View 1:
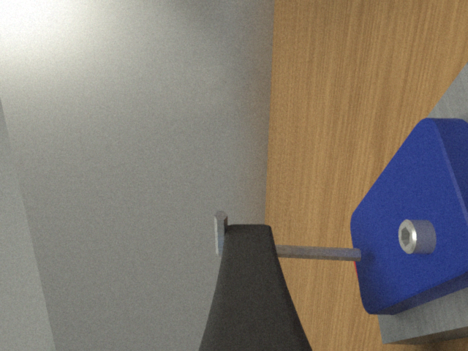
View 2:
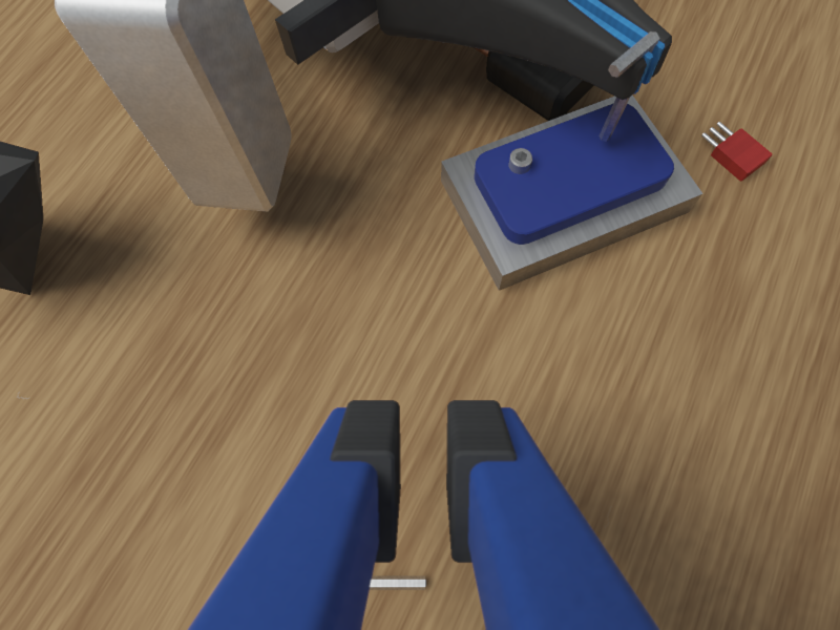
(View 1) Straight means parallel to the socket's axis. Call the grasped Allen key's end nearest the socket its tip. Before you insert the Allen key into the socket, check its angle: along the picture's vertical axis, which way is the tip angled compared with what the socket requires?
Down
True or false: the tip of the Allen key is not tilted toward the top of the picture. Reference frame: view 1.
True
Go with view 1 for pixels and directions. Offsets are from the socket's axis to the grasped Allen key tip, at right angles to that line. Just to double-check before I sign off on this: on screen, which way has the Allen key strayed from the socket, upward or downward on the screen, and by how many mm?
Downward, 4 mm
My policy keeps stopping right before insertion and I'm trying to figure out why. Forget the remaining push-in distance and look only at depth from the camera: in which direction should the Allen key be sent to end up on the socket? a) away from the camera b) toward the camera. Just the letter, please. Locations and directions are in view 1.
b
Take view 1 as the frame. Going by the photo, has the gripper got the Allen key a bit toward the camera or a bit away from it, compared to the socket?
A bit away from the camera, 24 mm.
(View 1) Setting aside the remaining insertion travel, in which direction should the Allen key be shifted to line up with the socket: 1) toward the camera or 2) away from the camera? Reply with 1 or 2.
1
